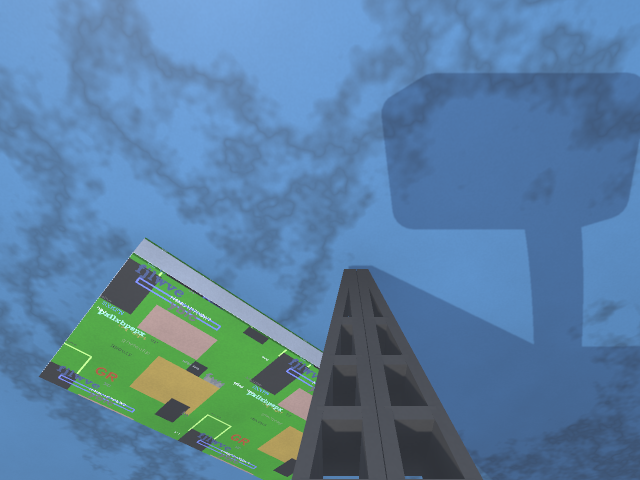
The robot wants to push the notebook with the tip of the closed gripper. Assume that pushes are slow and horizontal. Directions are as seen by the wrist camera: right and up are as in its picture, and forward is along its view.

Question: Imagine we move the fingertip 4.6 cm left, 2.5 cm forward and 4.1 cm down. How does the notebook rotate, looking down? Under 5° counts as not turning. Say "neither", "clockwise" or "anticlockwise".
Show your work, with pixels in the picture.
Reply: The push goes from (355, 280) to (241, 369).
In the picture, it goes mostly left.
The center of mass is at (225, 386).
The push's line passes through the center of mass.
Pushing left, through the center of mass, slides it with almost no turn.
Answer: neither
